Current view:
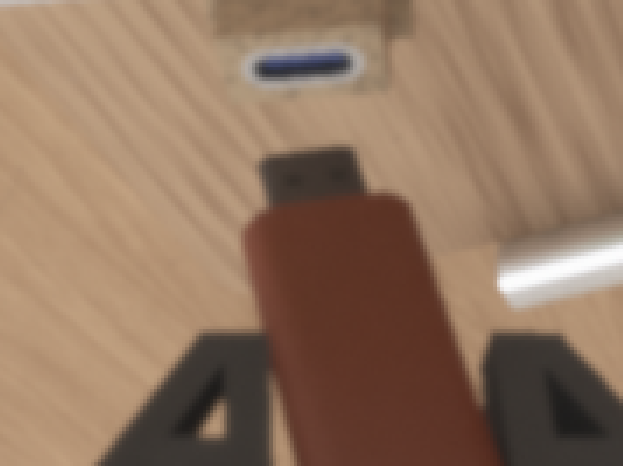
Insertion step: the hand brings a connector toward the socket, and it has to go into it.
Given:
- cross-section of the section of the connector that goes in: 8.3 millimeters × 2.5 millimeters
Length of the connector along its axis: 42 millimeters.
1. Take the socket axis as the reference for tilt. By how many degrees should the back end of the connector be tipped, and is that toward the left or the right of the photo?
14°, toward the left.
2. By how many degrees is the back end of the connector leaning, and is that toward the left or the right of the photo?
14°, toward the right.
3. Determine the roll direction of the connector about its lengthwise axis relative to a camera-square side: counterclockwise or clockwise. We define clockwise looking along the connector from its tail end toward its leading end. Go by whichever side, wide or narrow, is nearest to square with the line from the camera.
Clockwise
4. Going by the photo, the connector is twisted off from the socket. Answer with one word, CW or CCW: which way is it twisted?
CW
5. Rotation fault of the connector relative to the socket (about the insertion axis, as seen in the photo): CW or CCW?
CW
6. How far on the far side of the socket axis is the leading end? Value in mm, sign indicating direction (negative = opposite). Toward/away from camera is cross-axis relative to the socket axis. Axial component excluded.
0
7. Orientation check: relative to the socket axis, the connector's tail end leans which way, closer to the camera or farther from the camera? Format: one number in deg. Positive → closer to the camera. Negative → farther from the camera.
4
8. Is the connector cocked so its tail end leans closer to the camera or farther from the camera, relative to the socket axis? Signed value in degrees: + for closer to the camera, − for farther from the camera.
4
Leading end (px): (306,158)
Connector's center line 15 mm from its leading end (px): (348,302)
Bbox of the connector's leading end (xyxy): [257, 142, 355, 173]
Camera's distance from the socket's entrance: 12.1 cm
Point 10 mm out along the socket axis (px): (298,158)
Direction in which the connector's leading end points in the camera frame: [-0.18, -0.81, 0.56]
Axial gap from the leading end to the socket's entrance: 10 mm
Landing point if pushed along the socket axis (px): (310,65)
